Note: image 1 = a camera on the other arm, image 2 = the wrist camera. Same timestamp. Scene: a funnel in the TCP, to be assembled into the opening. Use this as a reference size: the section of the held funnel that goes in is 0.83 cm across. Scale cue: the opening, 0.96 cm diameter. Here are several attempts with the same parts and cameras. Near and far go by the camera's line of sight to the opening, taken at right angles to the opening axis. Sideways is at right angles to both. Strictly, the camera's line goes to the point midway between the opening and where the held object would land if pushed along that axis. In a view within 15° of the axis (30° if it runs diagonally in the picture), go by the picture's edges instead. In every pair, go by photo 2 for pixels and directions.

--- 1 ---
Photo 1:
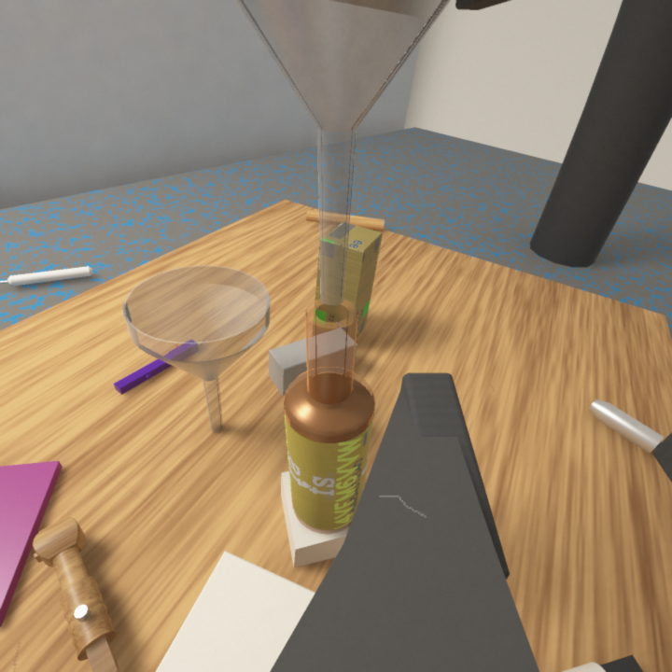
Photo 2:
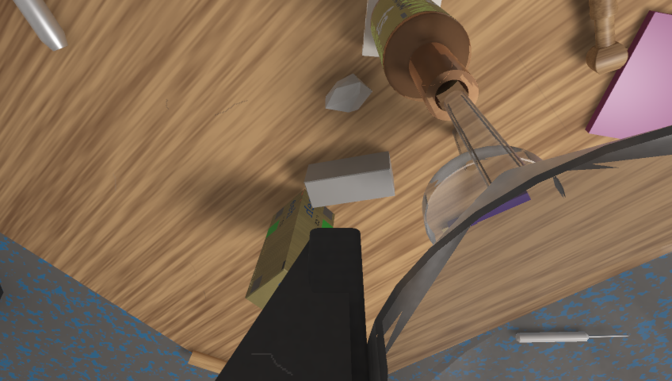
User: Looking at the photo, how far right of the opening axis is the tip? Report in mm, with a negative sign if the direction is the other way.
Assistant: 0.0
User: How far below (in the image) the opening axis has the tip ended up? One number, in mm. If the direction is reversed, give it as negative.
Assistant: 0.0
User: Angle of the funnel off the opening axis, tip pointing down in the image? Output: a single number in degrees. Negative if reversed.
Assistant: 0
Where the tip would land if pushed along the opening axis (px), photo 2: [451, 96]
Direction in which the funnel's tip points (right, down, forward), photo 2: [0.00, -0.55, 0.83]

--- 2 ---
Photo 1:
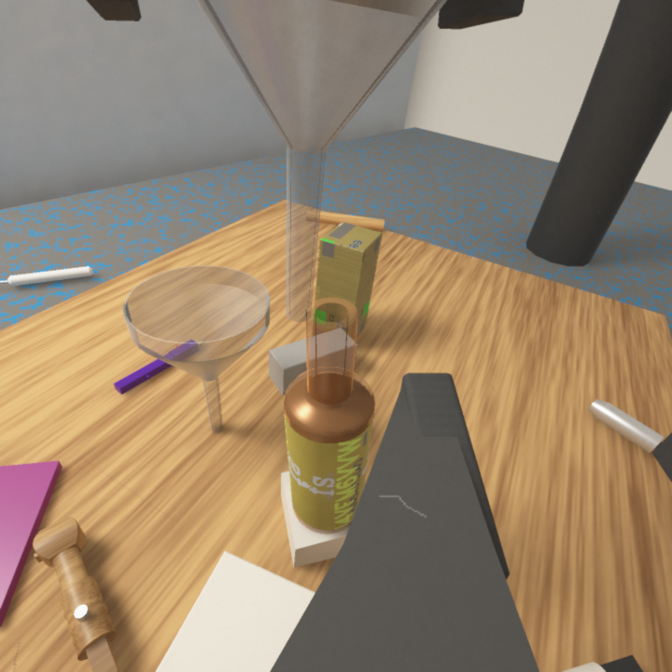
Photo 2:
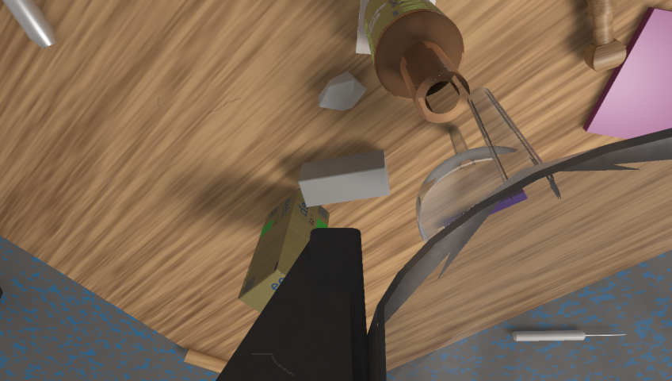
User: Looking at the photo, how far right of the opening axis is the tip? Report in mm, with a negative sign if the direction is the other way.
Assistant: 9.9
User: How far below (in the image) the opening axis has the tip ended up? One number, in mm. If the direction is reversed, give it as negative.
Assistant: -0.4
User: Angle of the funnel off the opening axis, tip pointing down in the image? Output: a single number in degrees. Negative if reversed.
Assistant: 0
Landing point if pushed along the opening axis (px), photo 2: [478, 96]
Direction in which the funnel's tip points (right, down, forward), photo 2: [0.07, -0.56, 0.82]

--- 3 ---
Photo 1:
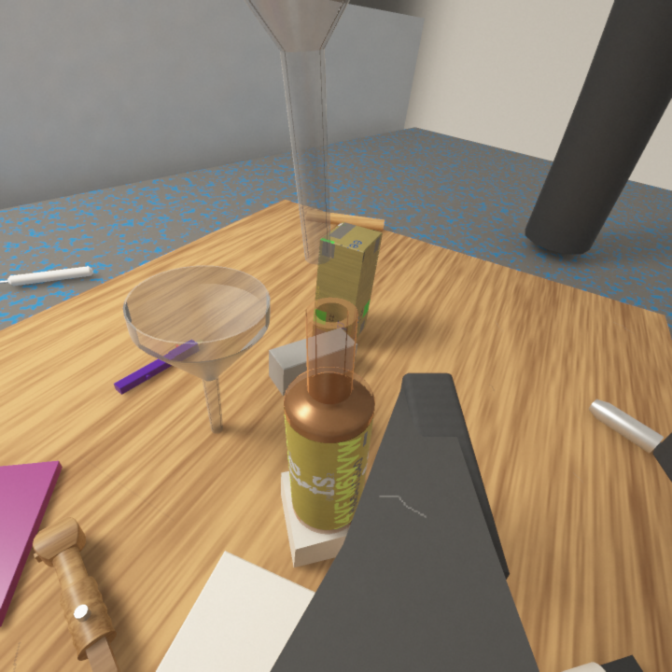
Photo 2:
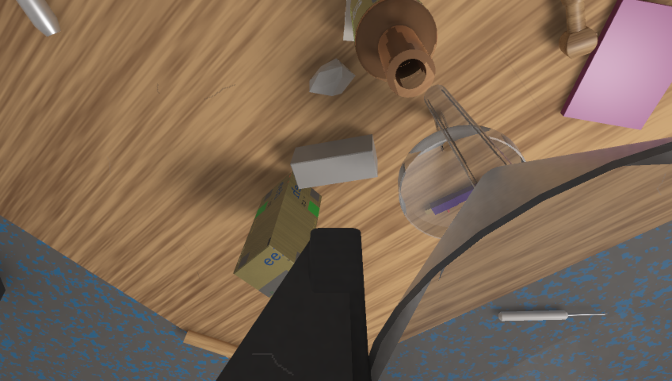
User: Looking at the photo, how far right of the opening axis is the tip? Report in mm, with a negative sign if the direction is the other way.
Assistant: 3.5
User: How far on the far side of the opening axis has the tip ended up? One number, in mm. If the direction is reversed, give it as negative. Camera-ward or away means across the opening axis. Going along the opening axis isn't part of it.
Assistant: 2.2
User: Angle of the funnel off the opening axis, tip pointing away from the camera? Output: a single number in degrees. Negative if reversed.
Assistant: -2
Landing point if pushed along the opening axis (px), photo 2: [424, 74]
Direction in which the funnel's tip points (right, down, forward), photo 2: [-0.07, -0.57, 0.82]

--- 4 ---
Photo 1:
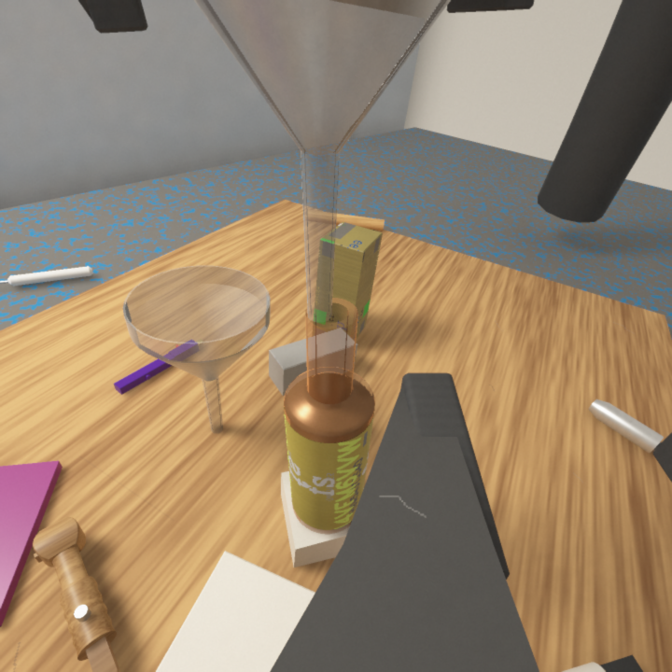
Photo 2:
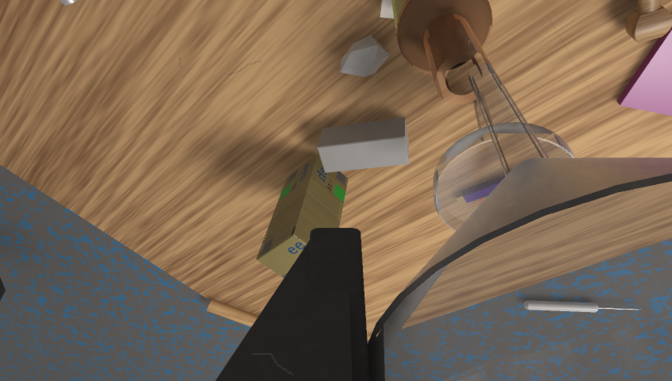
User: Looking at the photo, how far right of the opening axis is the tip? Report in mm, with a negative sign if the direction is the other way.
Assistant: 4.4
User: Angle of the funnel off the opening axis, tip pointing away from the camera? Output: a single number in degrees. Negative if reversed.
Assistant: 0
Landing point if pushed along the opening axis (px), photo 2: [480, 73]
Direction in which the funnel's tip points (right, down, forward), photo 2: [0.06, -0.65, 0.76]

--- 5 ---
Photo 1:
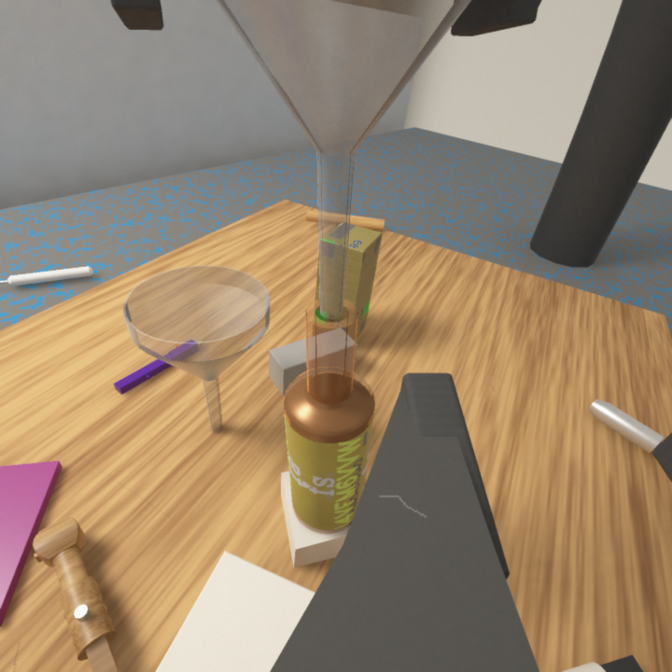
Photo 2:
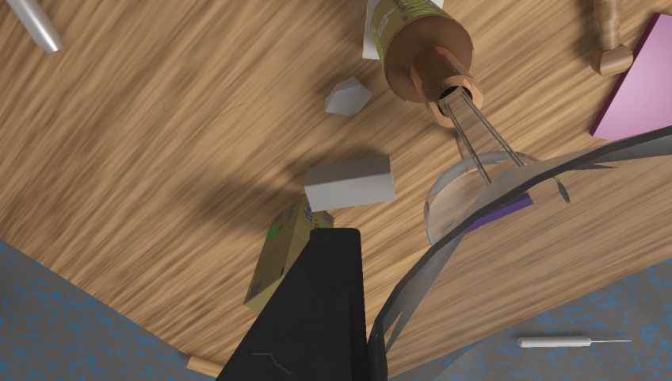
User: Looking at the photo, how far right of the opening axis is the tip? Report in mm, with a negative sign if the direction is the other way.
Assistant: 0.1
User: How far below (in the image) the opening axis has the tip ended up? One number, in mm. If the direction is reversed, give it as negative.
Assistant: -0.1
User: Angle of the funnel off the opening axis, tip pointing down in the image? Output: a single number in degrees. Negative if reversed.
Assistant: 0
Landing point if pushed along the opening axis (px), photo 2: [455, 102]
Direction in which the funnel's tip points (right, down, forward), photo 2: [0.00, -0.55, 0.83]
